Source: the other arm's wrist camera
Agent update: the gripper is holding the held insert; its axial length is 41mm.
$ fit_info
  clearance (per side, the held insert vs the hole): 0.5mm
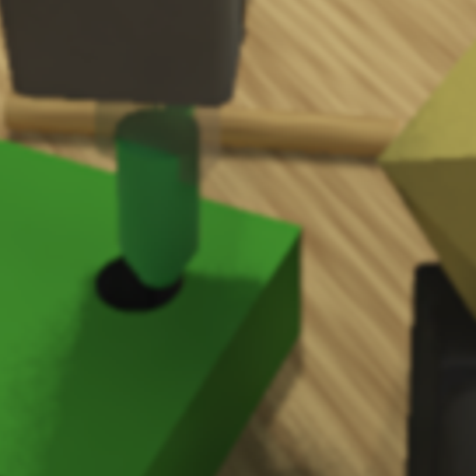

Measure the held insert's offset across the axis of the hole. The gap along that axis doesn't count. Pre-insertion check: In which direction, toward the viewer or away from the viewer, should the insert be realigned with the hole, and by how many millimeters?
Away from the viewer, 1.2 mm
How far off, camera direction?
1.2 mm too close to the camera.
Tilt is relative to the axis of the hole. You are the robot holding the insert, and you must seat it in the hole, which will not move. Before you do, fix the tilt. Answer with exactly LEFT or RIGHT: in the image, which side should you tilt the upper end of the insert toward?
LEFT
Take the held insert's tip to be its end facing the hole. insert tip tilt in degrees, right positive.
-3
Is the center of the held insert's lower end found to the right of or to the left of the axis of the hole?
Right
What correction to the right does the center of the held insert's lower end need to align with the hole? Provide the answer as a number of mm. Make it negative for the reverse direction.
-2.2
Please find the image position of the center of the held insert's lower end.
x=159, y=273
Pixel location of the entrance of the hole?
x=138, y=281
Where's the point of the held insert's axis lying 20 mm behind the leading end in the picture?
x=158, y=120
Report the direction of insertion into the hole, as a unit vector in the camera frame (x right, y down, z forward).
[0.02, 0.73, 0.68]
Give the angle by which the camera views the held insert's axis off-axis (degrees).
47°
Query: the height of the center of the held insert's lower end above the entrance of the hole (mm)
2.2 mm
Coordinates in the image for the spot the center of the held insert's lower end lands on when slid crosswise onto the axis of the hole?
x=137, y=267
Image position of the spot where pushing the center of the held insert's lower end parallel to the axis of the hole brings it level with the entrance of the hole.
x=160, y=287
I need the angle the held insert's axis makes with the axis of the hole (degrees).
3°
